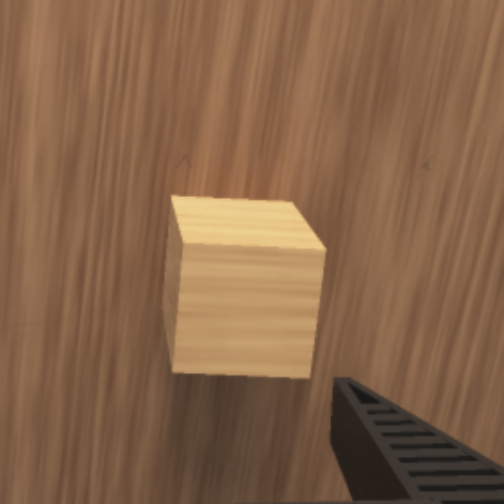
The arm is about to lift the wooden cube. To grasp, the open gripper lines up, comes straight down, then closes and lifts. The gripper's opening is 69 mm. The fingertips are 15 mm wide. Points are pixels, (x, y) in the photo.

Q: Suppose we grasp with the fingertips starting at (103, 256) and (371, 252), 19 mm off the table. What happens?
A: It's held firmly, and lifts cleanly.
